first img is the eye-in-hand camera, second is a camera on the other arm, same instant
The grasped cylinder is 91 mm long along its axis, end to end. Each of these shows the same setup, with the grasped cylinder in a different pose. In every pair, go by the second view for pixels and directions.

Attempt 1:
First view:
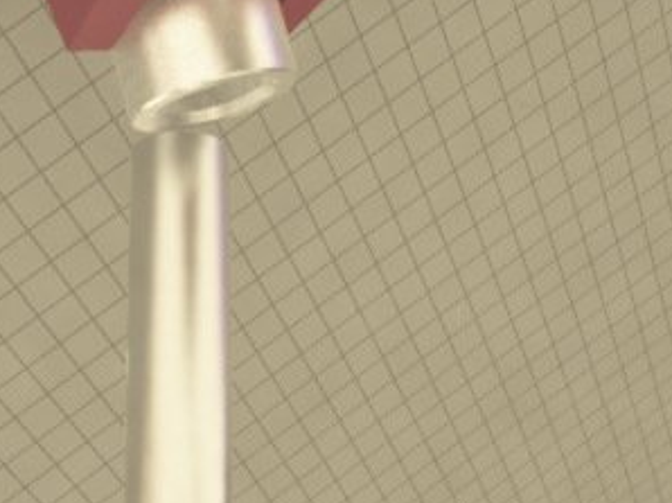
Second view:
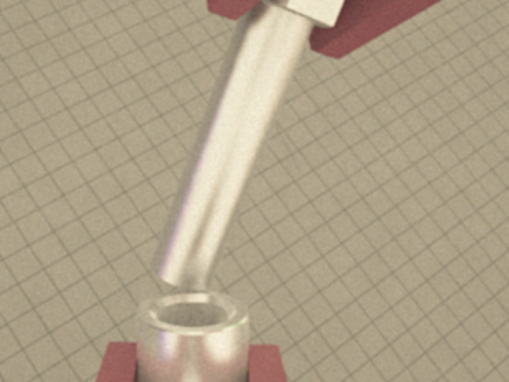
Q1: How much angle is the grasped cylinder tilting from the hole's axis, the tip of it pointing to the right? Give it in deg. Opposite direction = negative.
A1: -19.4
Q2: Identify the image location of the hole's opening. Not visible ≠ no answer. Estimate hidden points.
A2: [192, 309]

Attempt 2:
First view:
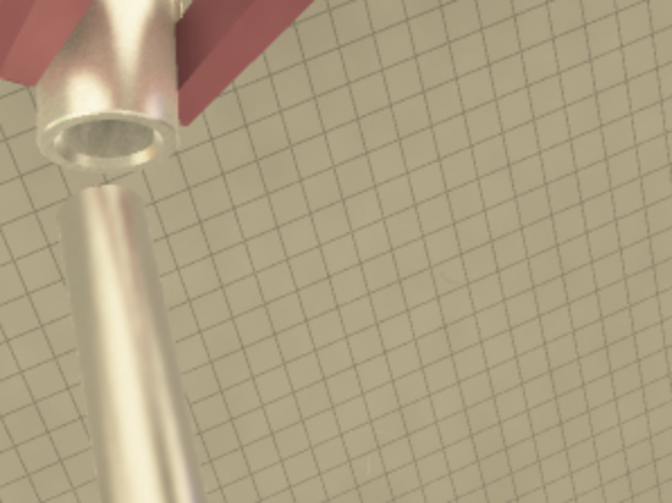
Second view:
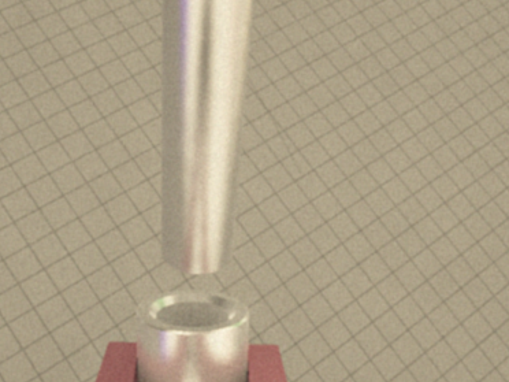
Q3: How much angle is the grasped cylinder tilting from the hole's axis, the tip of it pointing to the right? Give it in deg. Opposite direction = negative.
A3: -1.6
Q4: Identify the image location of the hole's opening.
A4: [192, 309]

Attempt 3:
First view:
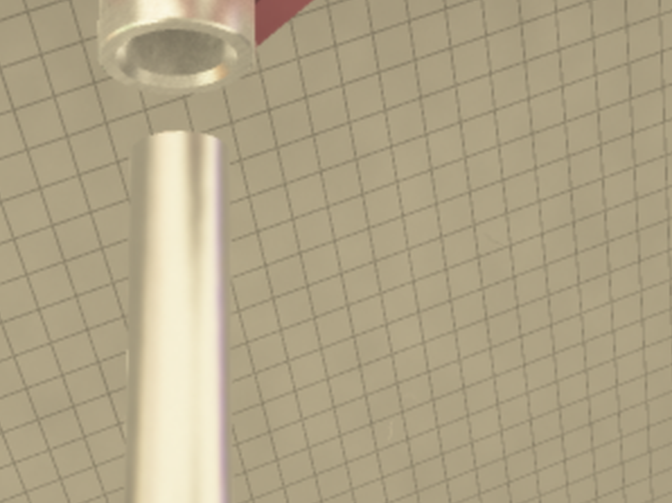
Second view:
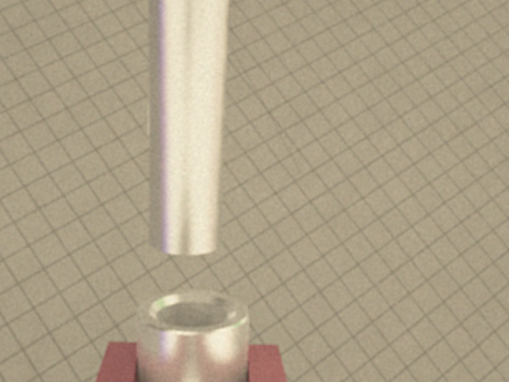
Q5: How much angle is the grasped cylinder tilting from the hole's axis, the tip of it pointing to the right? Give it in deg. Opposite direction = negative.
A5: -0.8
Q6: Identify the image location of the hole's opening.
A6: [192, 309]

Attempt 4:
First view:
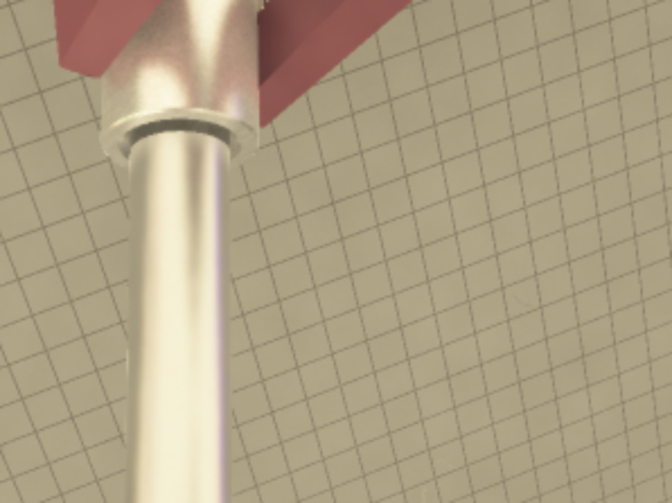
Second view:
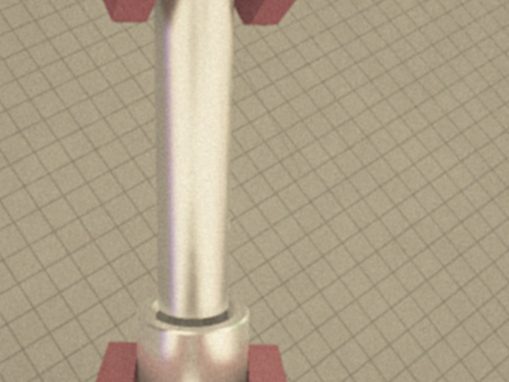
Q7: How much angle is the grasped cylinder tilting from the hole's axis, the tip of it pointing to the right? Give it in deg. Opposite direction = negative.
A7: 0.0
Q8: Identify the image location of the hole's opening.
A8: [192, 309]

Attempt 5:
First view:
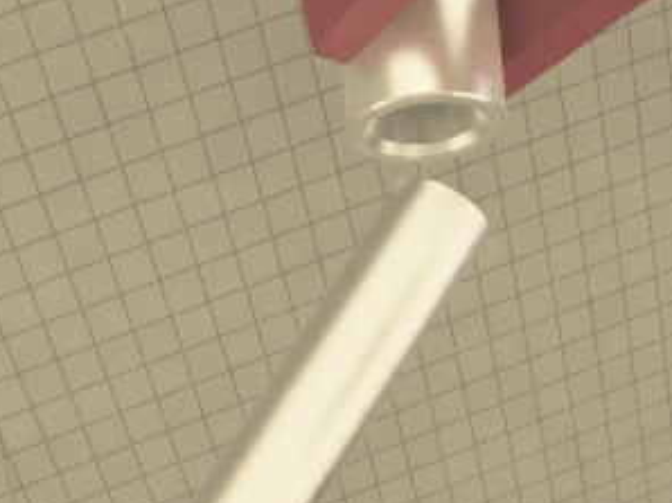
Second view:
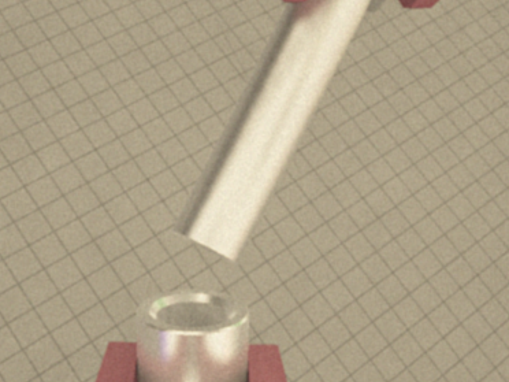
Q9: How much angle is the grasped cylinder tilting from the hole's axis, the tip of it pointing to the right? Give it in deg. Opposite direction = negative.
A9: -26.3
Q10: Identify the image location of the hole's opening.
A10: [192, 309]
